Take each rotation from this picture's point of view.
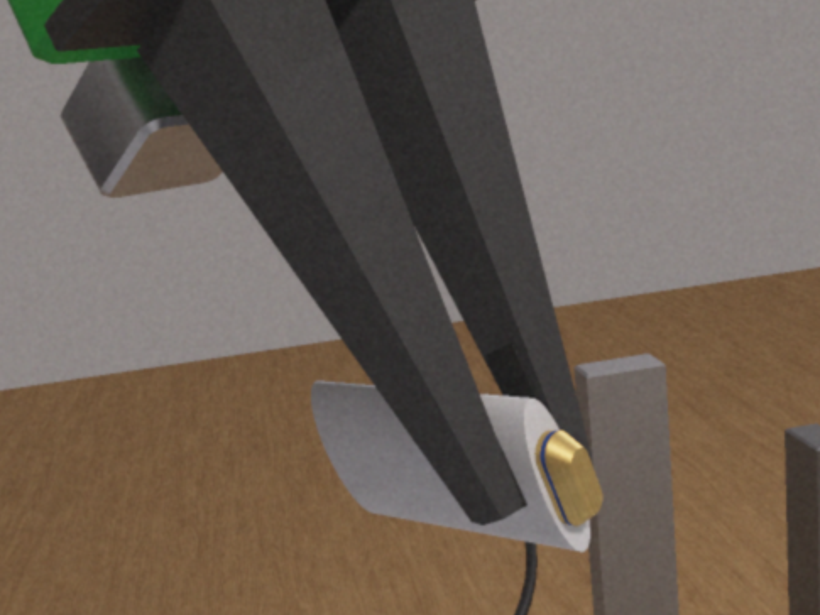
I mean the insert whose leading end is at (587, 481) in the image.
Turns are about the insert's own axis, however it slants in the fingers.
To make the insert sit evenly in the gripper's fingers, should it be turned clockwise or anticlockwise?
Clockwise
